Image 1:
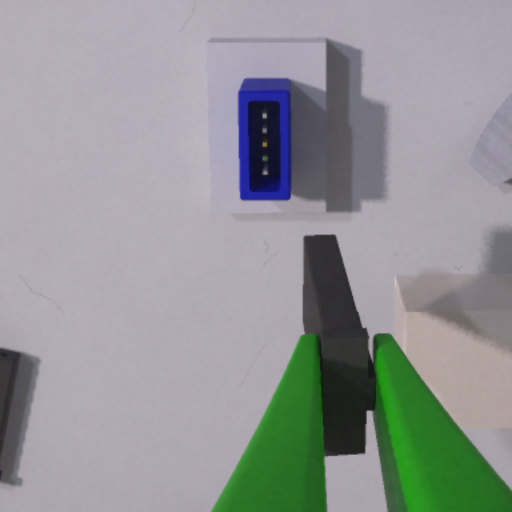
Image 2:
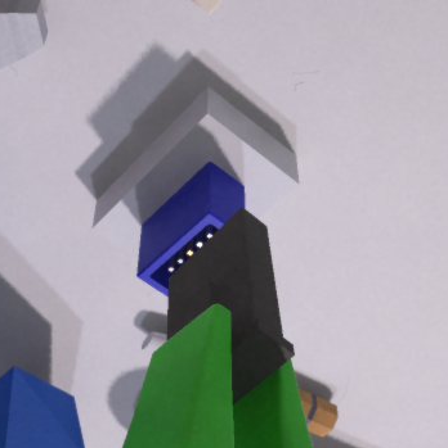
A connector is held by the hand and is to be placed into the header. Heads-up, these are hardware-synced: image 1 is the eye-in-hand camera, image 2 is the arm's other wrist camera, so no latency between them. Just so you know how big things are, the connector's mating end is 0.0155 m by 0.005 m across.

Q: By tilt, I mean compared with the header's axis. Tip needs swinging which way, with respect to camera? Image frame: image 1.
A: Away from the camera.

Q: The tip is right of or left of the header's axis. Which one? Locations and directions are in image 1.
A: Right

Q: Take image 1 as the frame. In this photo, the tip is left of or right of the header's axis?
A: Right

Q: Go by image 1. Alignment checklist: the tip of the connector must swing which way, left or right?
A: right

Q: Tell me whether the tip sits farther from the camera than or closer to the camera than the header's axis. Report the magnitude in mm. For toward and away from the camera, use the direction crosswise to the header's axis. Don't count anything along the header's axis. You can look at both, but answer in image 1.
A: 16 mm farther

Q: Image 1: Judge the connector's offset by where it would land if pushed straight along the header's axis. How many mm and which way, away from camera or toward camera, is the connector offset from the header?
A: 16 mm away from the camera.
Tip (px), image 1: (319, 279)
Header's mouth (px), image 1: (264, 146)
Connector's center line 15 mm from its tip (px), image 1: (330, 332)
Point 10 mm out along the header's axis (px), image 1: (262, 160)
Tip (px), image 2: (216, 253)
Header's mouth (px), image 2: (189, 258)
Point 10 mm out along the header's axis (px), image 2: (188, 297)
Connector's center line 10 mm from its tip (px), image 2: (218, 291)
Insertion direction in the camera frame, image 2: [0.11, -0.73, 0.67]
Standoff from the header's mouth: 21 mm
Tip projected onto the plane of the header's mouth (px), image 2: (216, 170)
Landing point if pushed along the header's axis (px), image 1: (316, 237)
